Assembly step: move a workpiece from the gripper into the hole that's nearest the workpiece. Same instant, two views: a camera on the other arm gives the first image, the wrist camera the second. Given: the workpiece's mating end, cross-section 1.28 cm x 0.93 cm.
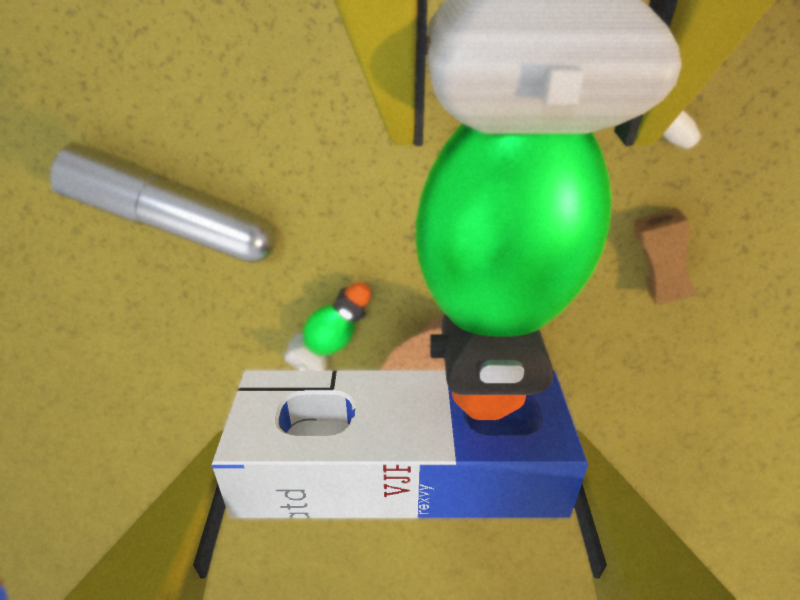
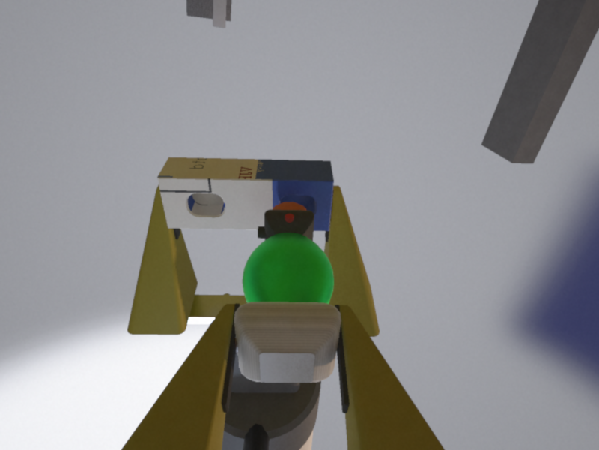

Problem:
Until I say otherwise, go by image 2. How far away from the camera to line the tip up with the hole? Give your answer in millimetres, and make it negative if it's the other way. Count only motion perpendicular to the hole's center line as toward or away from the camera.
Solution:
0.2
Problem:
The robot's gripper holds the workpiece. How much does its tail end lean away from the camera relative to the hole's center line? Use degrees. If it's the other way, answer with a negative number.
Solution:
0
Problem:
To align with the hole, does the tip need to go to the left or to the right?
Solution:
right
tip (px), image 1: (485, 409)
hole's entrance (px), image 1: (502, 412)
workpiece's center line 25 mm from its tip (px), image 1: (500, 298)
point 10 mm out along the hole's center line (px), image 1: (508, 372)
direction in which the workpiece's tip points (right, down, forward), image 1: [0.00, 0.81, 0.58]
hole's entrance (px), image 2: (297, 207)
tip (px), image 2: (289, 207)
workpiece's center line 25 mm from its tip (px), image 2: (288, 251)
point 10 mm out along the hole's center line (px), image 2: (298, 222)
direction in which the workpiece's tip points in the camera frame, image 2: [-0.01, -0.59, 0.80]
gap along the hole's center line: 0.6 mm
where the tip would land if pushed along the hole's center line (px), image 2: (289, 206)
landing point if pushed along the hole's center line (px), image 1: (484, 411)
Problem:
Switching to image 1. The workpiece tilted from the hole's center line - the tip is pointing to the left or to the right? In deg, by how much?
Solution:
0 degrees
